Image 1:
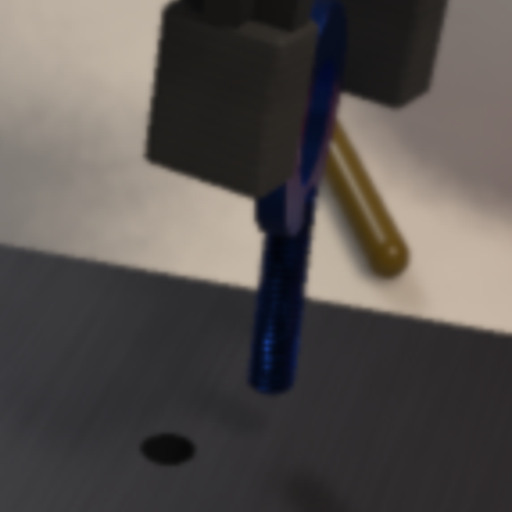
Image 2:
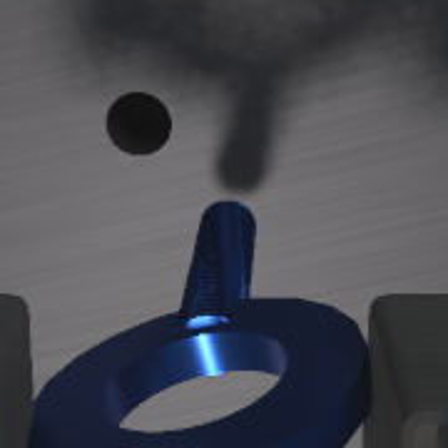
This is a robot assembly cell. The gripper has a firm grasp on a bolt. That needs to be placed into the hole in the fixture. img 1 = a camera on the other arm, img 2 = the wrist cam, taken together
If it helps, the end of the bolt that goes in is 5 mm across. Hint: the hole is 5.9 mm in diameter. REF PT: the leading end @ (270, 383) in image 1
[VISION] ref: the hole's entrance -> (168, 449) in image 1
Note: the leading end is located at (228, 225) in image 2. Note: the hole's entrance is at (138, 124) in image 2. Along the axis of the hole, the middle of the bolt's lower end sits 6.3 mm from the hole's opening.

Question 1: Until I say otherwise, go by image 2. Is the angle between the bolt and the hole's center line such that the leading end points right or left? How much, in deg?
1° left
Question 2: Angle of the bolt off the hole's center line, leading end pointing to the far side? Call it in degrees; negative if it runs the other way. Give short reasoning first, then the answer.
If it were straight, the bolt would be seen about 21° from end-on
It's seen about 22° from end-on
Its tail end leans 22 - 21 = 1° to the far side, so its leading end points to the near side
Final answer: -1
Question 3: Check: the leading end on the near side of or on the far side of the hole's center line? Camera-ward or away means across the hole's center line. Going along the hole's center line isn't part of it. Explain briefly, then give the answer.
Image 2: leading end at (228, 225), hole at (138, 124)
Image 1: leading end at (270, 383), hole at (168, 449)
Let g be the gap along the axis, d the offset away from image 2's camera, and s the offset to the right in image 2
s ≈ 10.2 mm
In image 2 it looks 4.3 mm out along the axis: 0.3 g + 0.94 d - 0.14 s = 4.3
In image 1 it looks 7.4 mm out along the axis: 0.82 g - 0.42 d + 0.38 s = 7.4
Solving: g = 6.4 mm, d = 4.1 mm
Final answer: Far side
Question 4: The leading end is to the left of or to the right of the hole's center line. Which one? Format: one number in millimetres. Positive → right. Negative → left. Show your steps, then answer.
Leading end at (228, 225), hole at (138, 124)
Gap along the axis ≈ 6.3 mm
Pushed straight in, it lands at (233, 201)
Its miss has a component of 113.9 px right
Scale that way ≈ 11.17 px/mm
Offset = 113.9 / 11.17 = 10.2 mm
Final answer: 10.2
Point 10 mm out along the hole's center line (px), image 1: (172, 368)
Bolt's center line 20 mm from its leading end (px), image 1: (290, 211)
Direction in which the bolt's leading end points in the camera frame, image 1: [-0.01, 0.76, 0.65]
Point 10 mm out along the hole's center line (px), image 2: (122, 157)
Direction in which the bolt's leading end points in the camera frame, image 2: [0.08, -0.35, 0.93]
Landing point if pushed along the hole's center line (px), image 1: (266, 433)
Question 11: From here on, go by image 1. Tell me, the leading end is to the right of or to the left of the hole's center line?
Right
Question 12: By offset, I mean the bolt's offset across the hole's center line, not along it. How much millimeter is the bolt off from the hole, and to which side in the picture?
10.2 mm to the right
